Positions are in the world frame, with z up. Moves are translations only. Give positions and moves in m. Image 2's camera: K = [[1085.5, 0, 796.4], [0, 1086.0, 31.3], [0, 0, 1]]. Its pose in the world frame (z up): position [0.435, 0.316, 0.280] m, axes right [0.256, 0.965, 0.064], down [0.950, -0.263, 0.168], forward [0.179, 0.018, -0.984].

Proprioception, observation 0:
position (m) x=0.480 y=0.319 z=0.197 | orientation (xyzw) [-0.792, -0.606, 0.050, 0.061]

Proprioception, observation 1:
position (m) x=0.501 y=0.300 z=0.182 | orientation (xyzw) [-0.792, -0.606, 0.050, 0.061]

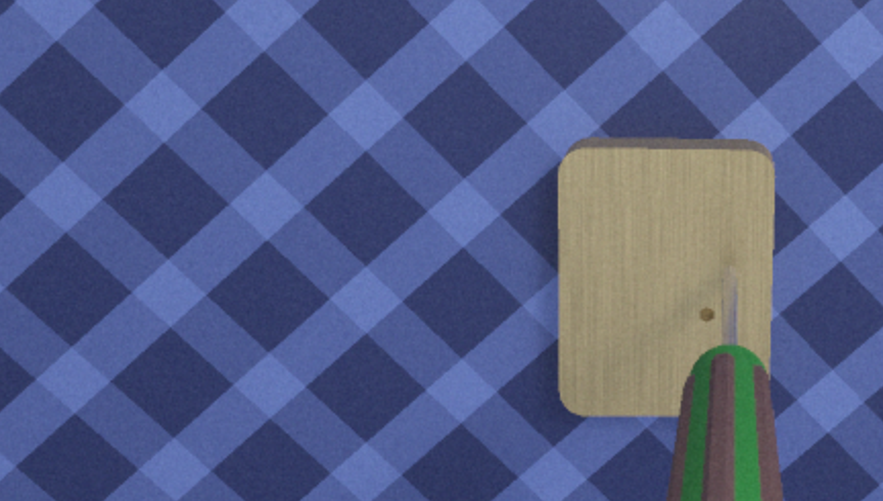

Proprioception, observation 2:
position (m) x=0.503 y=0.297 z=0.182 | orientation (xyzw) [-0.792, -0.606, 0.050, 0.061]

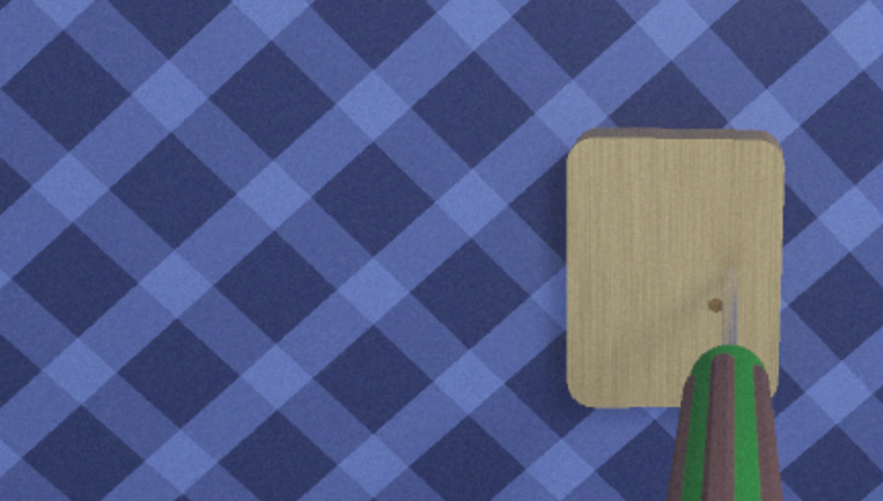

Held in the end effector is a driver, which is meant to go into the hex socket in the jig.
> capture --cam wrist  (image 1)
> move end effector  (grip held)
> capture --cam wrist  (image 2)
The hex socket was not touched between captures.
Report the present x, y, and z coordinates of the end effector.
x=0.503 y=0.297 z=0.182

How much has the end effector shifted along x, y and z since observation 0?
x=0.023 y=-0.022 z=-0.015

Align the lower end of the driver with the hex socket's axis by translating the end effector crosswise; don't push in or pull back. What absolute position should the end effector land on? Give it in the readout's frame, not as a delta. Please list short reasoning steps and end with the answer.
Now at x=0.503 y=0.297 z=0.182
Move by x=0.008 y=-0.006 z=0.000
x: 0.503 + 0.008 = 0.511
y: 0.297 - 0.006 = 0.291
z: 0.182 + 0.000 = 0.182
Final answer: x=0.511 y=0.291 z=0.182
